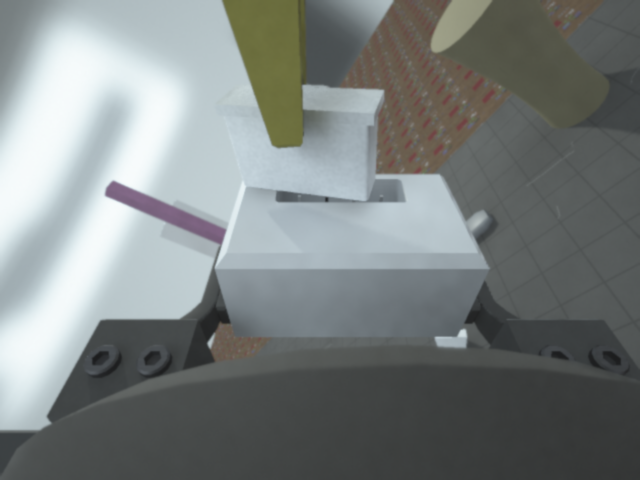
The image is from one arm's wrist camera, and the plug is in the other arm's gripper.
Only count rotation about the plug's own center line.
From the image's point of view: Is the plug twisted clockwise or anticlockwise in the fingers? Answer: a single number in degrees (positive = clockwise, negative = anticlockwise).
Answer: 17
